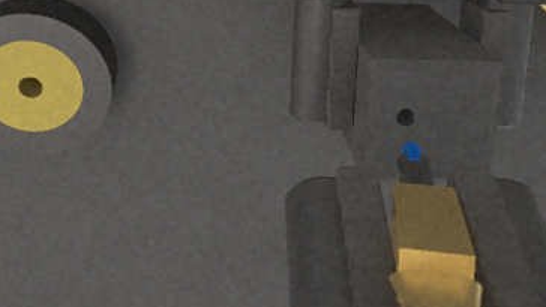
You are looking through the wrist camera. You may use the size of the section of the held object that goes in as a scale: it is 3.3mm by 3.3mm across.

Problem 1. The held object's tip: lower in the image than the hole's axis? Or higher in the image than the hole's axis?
lower
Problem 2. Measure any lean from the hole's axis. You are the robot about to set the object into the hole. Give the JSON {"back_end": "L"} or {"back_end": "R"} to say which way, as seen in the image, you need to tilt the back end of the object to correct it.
{"back_end": "R"}
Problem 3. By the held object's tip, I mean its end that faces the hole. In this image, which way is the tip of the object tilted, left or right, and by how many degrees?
Right, 12 degrees
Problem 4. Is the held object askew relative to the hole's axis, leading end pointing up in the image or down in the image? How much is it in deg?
4° down
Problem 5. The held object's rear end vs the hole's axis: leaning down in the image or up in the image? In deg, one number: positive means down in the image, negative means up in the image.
-4
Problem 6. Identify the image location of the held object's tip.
[411, 149]
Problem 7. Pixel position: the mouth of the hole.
[405, 117]
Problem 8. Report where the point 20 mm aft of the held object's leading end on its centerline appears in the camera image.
[419, 197]
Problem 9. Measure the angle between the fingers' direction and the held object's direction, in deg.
30
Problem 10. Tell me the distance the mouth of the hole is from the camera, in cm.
14.1 cm
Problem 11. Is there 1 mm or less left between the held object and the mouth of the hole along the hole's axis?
no
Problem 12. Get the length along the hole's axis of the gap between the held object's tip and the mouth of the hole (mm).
10.6
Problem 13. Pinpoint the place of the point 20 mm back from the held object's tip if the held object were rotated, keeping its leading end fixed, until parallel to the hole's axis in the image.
[446, 206]
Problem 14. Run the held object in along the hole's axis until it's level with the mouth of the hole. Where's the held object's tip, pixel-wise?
[396, 126]
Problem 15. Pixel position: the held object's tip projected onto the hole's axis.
[420, 139]
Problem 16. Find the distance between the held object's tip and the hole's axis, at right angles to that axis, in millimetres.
2.6
